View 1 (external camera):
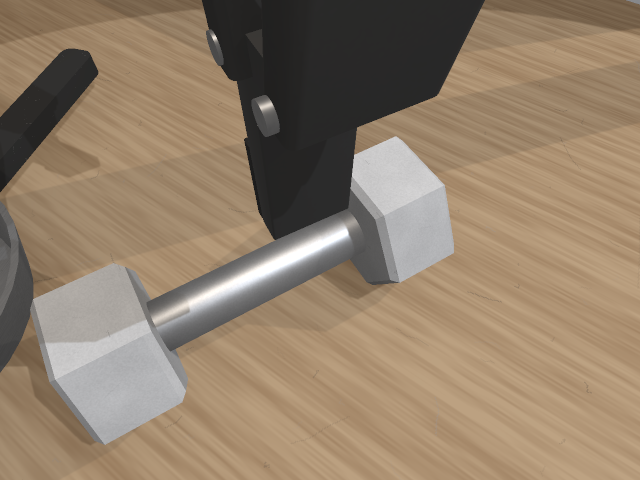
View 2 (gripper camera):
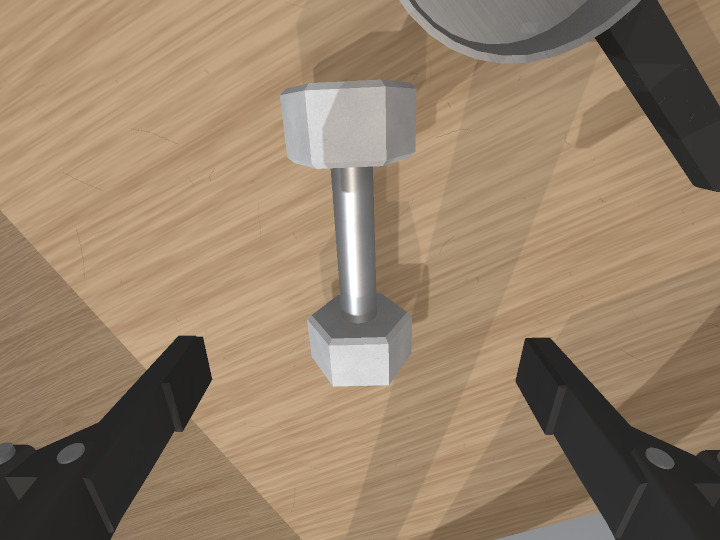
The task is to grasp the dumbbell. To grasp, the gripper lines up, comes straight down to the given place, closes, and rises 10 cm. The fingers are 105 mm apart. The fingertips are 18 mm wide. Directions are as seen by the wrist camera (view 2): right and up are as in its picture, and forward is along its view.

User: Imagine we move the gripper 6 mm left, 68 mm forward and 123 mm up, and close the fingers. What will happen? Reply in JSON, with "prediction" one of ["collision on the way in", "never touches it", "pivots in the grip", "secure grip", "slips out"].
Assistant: {"prediction": "pivots in the grip"}
